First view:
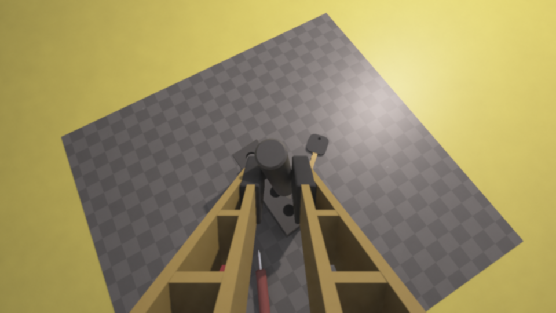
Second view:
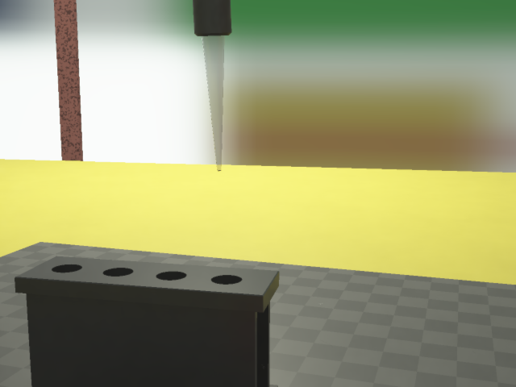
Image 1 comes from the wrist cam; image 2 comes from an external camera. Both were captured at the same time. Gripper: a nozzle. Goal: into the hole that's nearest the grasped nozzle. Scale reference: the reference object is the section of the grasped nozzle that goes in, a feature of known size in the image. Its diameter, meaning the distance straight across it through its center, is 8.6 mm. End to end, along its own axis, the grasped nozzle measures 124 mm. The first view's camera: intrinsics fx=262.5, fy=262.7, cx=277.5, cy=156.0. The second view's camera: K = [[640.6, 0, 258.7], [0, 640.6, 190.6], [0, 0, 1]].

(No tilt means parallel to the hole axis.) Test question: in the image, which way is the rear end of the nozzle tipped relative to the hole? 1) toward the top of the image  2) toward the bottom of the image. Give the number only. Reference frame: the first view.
2

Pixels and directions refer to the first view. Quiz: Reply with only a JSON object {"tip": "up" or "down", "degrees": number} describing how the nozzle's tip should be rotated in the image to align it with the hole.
{"tip": "down", "degrees": 2}

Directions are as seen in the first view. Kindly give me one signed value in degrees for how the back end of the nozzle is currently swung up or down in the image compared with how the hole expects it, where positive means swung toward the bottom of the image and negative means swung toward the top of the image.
+2°

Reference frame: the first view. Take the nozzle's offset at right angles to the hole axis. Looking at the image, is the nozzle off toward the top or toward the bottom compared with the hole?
It's off toward the top of the image.

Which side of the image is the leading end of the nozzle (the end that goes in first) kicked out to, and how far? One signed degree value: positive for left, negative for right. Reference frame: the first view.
-5°

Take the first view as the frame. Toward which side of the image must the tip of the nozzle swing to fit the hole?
Left

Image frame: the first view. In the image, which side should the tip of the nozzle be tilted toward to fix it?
Left
